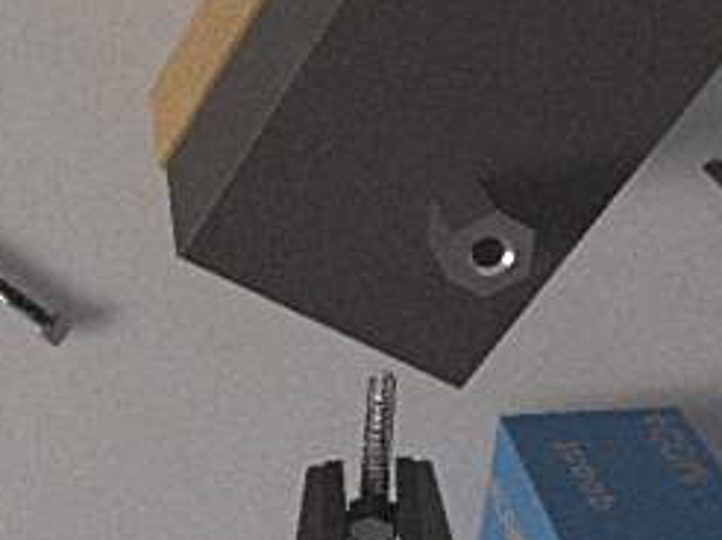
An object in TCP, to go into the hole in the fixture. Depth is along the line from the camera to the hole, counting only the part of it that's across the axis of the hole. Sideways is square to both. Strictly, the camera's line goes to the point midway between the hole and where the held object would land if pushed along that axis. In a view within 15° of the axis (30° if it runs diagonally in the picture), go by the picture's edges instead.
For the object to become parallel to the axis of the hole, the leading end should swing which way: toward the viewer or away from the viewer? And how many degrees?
away, 1°
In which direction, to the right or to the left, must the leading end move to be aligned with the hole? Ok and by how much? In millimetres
right, 20.9 mm
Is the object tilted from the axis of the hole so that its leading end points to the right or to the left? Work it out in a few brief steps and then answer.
Leading end at (382, 380)
20 mm back along its center line: (375, 481)
If it were straight, that would be at (413, 467)
The difference has a component of 41.3 px to the left
At about 7.67 px/mm, that's 41.3 / 7.67 = 5.4 mm
Its back end leans asin(5.4 / 20) = 16° that way, so its leading end points to the right
Final answer: right
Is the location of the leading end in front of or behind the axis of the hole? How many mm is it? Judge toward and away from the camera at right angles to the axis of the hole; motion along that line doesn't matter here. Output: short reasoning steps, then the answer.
Leading end at (382, 380), hole at (490, 255)
Gap along the axis ≈ 0.6 mm
Pushed straight in, it lands at (381, 377)
Its miss has a component of 66.3 px away from the viewer
Scale that way ≈ 5.83 px/mm
Offset = 66.3 / 5.83 = 11.4 mm
Final answer: behind, 11.4 mm
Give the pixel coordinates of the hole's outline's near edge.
(485, 241)
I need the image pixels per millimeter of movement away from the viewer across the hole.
6.1
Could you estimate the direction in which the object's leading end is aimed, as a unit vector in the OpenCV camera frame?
[0.11, -0.63, 0.76]
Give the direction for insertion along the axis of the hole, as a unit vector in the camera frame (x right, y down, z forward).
[-0.13, -0.54, 0.83]
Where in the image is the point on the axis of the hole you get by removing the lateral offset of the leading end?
(492, 257)
